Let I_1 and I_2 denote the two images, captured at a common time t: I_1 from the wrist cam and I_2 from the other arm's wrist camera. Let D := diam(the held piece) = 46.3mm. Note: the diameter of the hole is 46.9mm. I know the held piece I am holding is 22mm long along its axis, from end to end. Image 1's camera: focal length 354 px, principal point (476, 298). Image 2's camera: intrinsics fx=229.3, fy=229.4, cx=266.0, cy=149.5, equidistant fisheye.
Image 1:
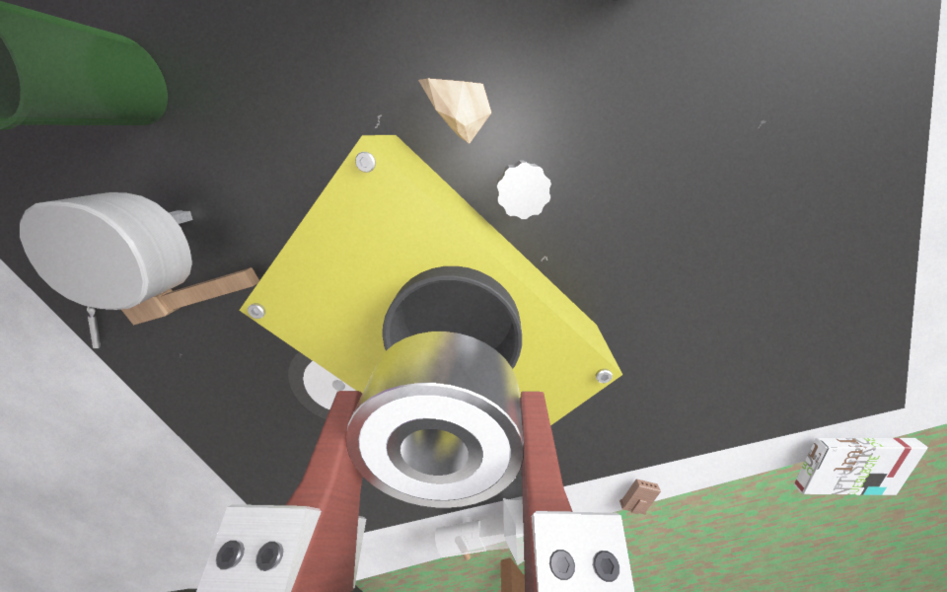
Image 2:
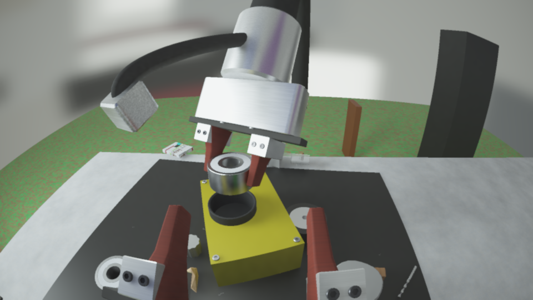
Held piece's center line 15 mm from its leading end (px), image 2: (231, 168)
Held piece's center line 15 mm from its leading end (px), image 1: (438, 431)
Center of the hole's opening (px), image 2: (231, 201)
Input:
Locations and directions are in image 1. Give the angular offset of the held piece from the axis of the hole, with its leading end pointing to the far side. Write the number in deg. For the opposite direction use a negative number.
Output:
-2
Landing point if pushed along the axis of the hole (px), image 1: (453, 352)
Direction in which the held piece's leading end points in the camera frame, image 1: [0.04, -0.46, 0.89]
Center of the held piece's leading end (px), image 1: (444, 393)
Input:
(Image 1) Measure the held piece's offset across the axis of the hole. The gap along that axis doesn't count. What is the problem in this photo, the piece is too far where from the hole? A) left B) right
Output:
B
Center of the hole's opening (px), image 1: (451, 341)
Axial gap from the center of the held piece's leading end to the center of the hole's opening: 2.3 cm
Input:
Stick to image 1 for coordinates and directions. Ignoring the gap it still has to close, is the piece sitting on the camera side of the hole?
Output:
No
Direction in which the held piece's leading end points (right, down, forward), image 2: [-0.01, 0.90, 0.43]
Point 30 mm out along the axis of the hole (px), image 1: (440, 396)
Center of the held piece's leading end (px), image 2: (232, 181)
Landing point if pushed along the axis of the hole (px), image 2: (234, 199)
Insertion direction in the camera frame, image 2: [0.01, 0.89, 0.46]
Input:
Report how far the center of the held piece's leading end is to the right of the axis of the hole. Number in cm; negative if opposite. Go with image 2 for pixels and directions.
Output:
0.3
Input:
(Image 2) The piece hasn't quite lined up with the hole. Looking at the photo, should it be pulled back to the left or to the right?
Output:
It should be pulled back to the left.
